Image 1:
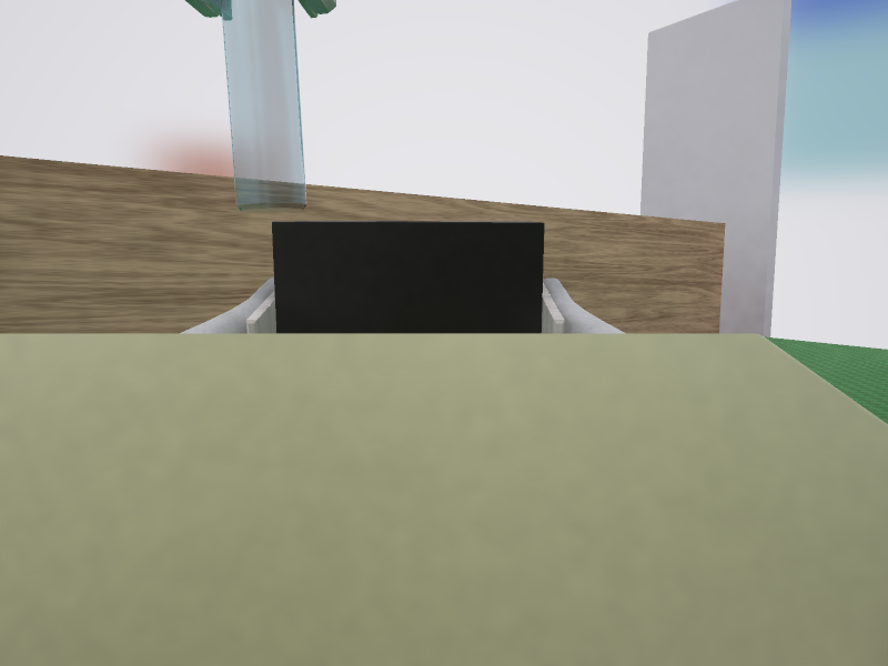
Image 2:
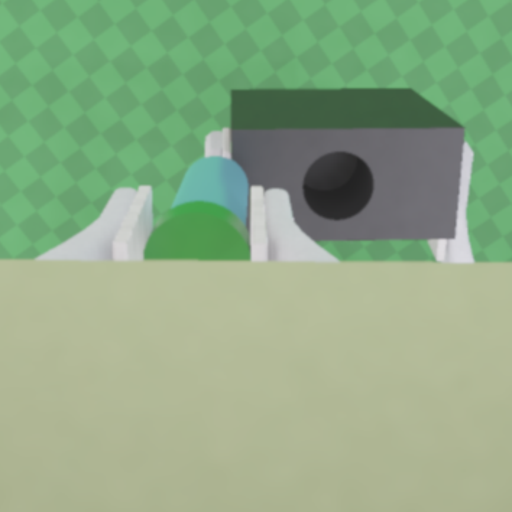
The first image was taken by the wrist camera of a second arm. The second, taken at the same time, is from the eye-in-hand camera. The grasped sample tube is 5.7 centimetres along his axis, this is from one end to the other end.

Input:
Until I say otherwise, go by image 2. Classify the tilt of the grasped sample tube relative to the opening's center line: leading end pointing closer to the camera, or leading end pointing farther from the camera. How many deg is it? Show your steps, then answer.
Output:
If it were straight, the grasped sample tube would be seen about 16° from end-on
It's seen about 13° from end-on
Its rear end leans 16 - 13 = 3° closer to the camera, so its leading end points farther from the camera
So: 3° farther

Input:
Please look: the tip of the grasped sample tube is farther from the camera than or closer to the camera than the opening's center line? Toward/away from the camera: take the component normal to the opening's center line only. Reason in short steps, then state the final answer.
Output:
Image 2: leading end at [215, 186], opening at [338, 186]
Image 1: leading end at [272, 210], opening at [402, 221]
Let g be the gap along the axis, d the offset away from image 2's camera, and s the offset to the right in image 2
s ≈ -27.1 mm
In image 2 it looks -12.0 mm out along the axis: 0.3 g + 0.93 d + 0.23 s = -12.0
In image 1 it looks 2.3 mm out along the axis: 1.0 g - 0.01 d = 2.3
Solving: g = 2.2 mm, d = -6.9 mm
So: Closer

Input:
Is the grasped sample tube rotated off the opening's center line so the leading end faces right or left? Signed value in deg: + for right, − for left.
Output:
2
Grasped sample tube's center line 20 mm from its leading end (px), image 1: [265, 114]
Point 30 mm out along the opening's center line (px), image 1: [401, 72]
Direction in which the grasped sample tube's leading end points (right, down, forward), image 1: [0.04, 0.99, 0.12]
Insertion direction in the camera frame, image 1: [0.00, 0.99, 0.17]
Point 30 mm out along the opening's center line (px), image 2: [358, 227]
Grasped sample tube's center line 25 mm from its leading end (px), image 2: [209, 214]
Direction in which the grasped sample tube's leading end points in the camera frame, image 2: [0.01, -0.29, 0.96]
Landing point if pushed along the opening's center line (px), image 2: [215, 184]
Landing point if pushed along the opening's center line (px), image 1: [272, 221]

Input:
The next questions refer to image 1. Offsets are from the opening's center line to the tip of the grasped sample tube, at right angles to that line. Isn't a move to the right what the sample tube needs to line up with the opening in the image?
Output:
Yes

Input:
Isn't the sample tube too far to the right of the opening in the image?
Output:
No
